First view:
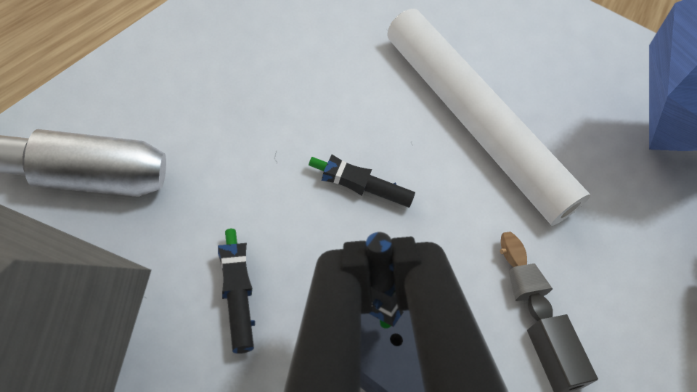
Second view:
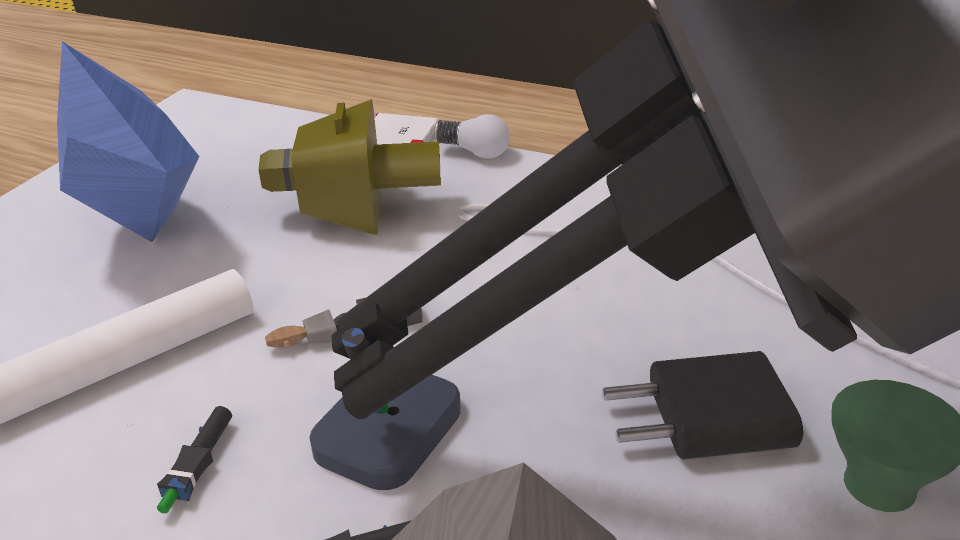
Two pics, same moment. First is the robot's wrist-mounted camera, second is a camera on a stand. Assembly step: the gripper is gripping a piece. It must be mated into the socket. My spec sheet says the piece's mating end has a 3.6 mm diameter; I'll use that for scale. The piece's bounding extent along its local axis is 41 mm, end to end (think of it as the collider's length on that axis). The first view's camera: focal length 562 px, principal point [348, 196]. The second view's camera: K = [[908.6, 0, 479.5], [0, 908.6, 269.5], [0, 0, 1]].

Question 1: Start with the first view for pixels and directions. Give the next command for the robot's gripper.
Swing the piece's upper end 16° right and 7° down in the image, pivoting on its bottom. Shift the piece 5 mm right and 3 mm down in the image. Then guide it straight in.
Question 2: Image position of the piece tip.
[386, 323]
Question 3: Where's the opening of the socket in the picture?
[396, 339]
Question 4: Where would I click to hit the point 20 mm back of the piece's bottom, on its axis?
[382, 287]
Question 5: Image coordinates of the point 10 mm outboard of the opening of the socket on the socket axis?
[405, 327]
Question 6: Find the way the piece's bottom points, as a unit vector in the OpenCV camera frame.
[0.09, 0.66, 0.74]
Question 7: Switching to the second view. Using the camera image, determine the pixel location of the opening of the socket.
[393, 410]
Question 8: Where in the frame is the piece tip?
[383, 409]
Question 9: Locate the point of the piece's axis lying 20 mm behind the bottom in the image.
[369, 376]
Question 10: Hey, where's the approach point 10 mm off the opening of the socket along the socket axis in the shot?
[390, 387]
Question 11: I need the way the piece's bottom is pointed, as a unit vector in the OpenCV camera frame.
[0.12, 0.61, 0.78]
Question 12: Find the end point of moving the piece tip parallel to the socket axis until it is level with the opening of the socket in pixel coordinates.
[384, 421]
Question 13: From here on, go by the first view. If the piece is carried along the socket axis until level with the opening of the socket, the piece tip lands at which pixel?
[381, 330]
